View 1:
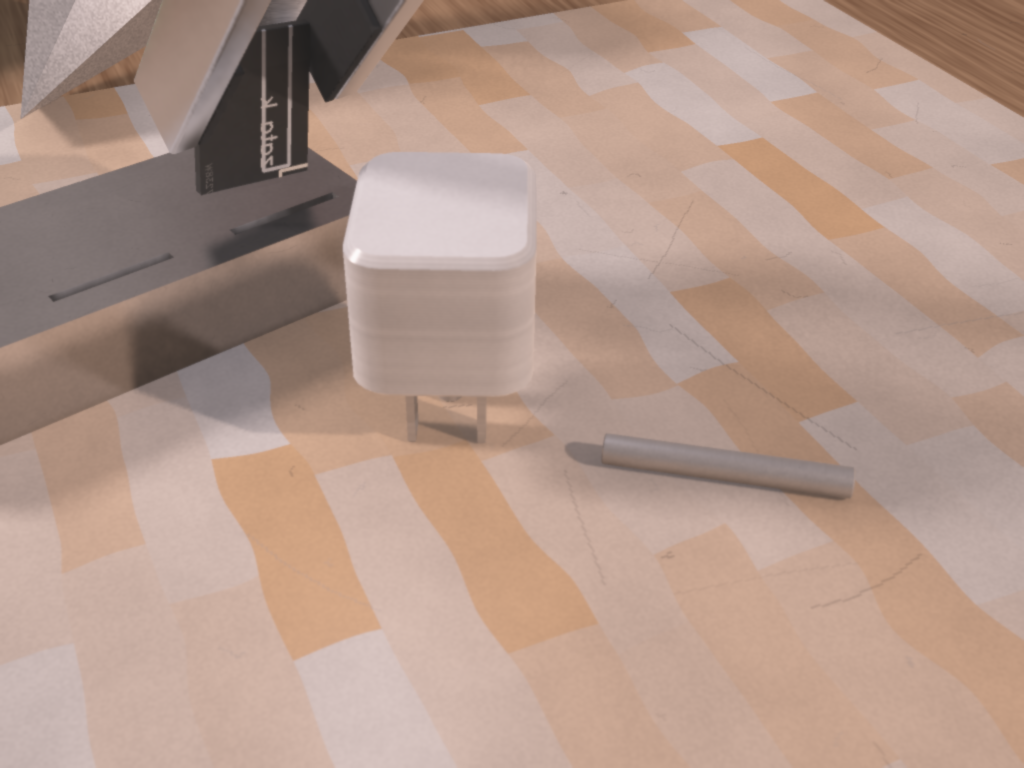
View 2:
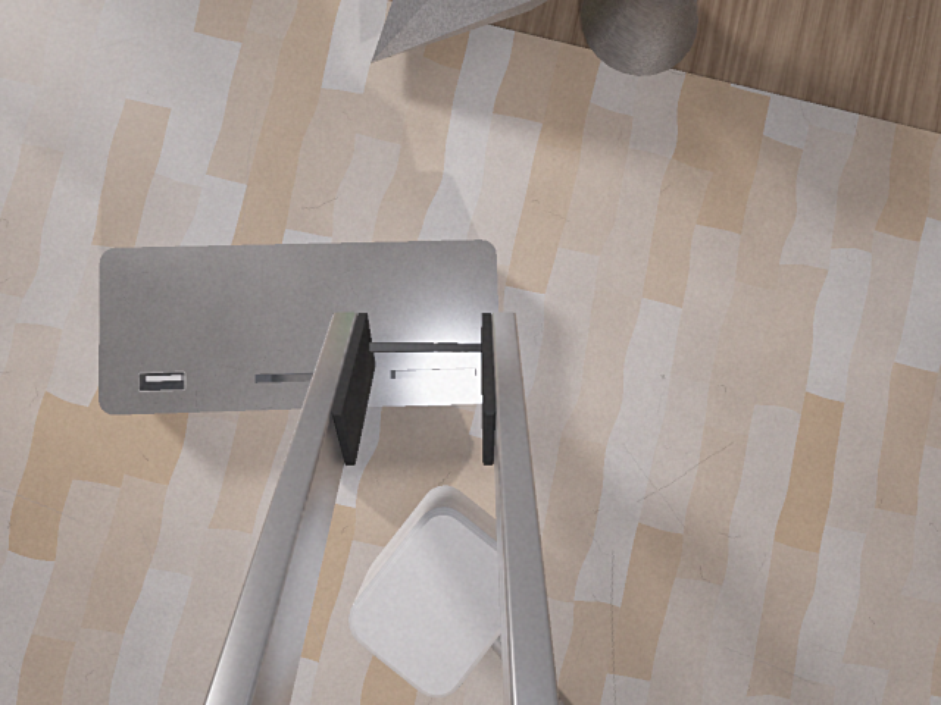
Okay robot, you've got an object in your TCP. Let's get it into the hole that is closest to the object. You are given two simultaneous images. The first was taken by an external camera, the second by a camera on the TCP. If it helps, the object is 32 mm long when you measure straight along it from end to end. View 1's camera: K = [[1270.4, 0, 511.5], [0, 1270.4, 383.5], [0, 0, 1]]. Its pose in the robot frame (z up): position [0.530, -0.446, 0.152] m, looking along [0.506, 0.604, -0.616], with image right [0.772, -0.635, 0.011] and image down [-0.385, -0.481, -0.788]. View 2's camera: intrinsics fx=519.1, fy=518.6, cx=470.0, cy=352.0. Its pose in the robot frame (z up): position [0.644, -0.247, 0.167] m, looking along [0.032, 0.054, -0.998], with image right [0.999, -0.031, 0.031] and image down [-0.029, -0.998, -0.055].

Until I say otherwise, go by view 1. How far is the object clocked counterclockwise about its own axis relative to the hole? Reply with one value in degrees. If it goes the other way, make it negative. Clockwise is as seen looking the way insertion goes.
-2
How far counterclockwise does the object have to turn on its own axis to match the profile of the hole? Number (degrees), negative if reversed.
+2
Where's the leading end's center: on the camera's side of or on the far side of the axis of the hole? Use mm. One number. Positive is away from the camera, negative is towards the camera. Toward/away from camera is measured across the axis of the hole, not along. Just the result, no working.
+4.6
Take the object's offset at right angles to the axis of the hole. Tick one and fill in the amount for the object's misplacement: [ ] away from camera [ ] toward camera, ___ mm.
Away from camera, 4.6 mm
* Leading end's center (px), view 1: (252, 181)
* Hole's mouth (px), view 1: (285, 212)
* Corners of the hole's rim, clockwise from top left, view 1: (229, 229), (332, 192), (338, 196), (235, 234)
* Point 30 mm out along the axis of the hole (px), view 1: (269, 74)
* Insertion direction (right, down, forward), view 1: [-0.01, 0.79, 0.62]
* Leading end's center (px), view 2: (421, 348)
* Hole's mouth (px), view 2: (433, 373)
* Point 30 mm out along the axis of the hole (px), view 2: (428, 371)
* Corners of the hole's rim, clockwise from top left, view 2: (390, 370), (476, 367), (476, 376), (390, 378)
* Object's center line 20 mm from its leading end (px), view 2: (424, 347)
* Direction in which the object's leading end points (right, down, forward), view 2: [-0.13, 0.00, 0.99]
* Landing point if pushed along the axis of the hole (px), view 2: (422, 350)
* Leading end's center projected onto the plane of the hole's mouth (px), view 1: (255, 204)
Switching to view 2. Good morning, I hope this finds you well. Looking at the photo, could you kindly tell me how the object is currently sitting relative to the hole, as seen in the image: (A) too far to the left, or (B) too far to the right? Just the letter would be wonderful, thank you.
A
